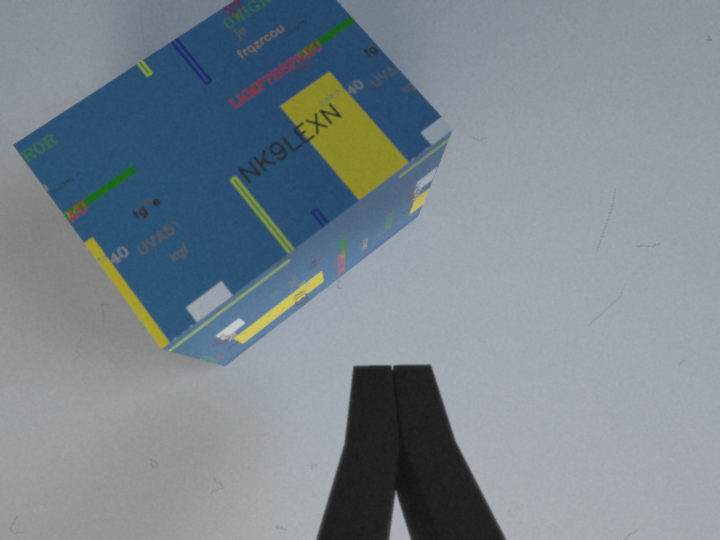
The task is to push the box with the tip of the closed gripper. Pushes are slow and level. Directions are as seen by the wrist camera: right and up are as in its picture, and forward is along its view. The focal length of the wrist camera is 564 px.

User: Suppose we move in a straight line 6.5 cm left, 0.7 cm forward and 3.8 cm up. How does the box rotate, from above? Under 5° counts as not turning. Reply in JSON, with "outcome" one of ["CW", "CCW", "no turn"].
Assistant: {"outcome": "CW"}

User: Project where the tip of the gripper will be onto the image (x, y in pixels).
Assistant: [107, 225]

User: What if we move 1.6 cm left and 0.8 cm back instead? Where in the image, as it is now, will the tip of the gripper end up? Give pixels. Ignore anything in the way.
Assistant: [314, 402]
